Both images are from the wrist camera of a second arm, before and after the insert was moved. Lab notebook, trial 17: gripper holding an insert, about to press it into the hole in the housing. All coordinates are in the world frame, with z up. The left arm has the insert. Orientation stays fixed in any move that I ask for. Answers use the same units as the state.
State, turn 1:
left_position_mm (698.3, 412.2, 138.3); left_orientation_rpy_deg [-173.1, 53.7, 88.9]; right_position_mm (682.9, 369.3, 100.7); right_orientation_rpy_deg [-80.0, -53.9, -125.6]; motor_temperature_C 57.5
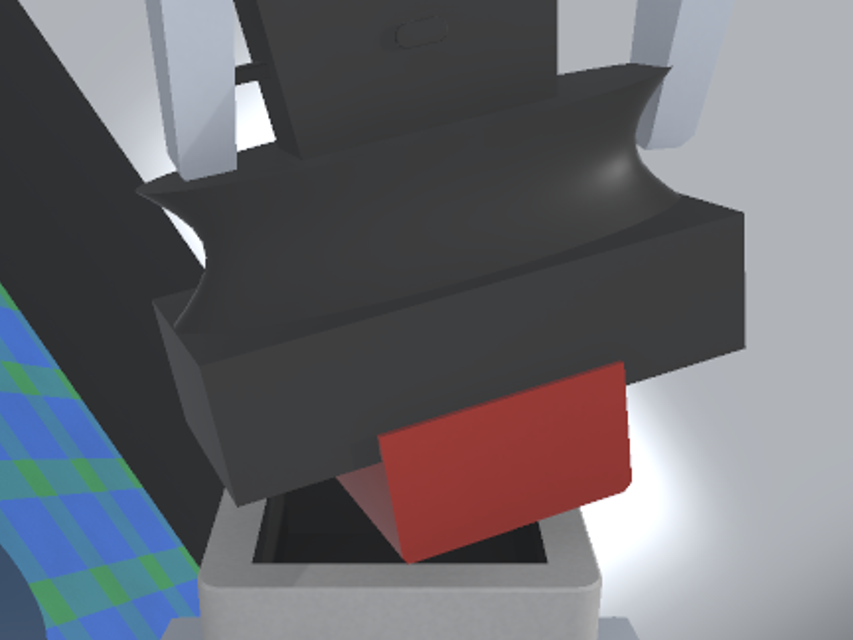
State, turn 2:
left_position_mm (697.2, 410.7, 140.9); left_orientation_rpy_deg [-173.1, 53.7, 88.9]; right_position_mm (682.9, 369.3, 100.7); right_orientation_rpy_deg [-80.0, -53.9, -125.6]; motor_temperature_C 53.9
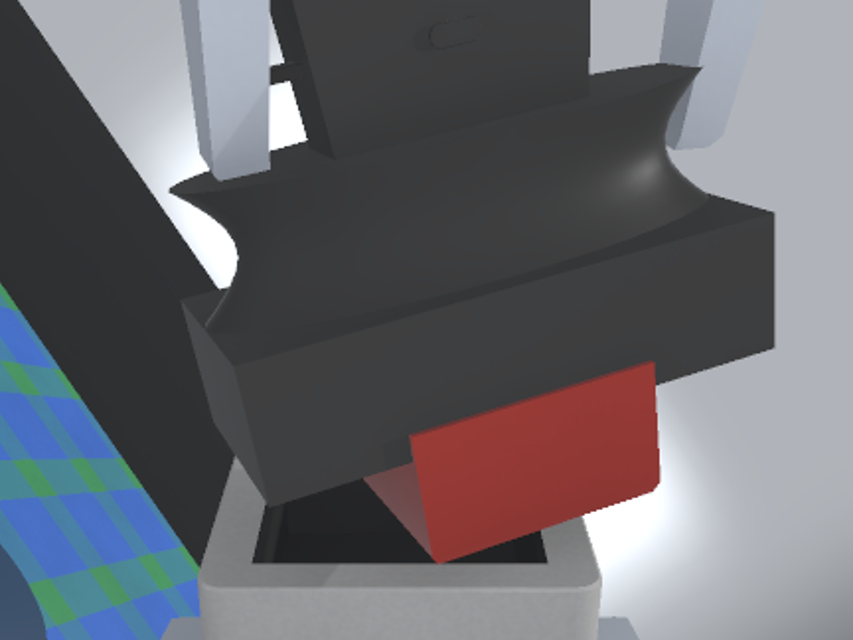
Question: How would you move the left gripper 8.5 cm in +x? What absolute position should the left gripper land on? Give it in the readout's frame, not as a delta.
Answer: (782.2, 410.7, 140.9)
